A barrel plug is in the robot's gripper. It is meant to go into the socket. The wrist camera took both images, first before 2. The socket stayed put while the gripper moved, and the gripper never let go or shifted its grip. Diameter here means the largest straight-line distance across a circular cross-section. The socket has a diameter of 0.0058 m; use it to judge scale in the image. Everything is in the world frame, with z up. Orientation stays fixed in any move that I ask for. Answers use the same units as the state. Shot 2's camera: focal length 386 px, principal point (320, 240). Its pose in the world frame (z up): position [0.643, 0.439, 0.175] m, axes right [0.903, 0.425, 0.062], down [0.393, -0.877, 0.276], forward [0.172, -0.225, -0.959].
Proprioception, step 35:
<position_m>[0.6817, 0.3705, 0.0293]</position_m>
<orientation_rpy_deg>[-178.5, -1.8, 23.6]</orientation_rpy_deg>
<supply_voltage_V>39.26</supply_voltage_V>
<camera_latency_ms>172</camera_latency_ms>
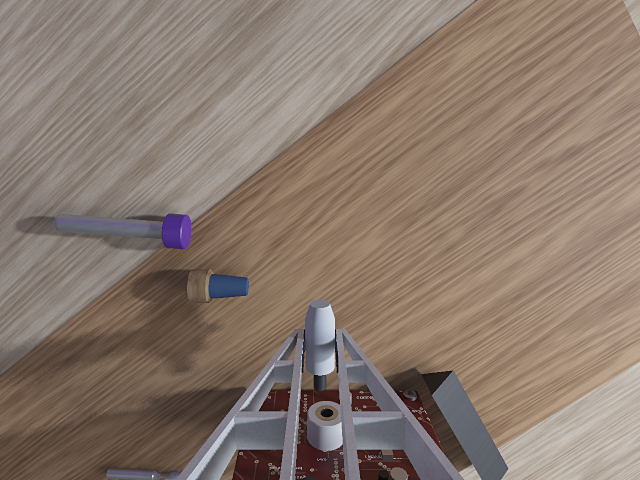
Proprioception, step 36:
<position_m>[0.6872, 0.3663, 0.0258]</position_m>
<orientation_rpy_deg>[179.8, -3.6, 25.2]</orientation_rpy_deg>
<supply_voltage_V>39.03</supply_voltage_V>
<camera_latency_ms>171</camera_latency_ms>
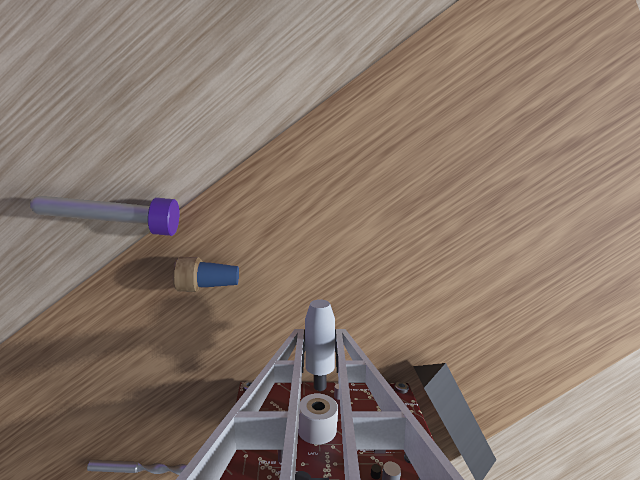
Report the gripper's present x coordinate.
0.6872

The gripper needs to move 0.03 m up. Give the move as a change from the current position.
[0.0000, 0.0000, 0.0300]
